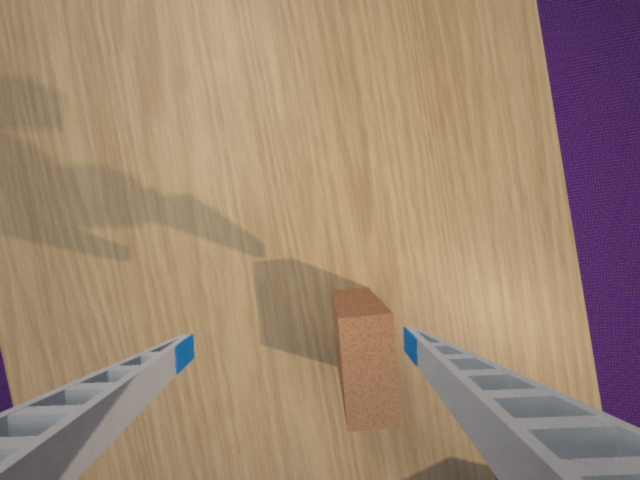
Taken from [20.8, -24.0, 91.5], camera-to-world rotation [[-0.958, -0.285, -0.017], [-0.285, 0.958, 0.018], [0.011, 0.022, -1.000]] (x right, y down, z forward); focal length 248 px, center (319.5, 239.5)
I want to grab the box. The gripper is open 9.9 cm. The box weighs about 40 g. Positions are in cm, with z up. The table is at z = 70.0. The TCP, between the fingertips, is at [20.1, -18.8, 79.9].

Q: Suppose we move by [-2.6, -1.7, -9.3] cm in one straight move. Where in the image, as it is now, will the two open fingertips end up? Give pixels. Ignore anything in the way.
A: [284, 286] and [400, 282]

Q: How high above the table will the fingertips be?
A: 0.6 cm

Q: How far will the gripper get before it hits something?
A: All the way
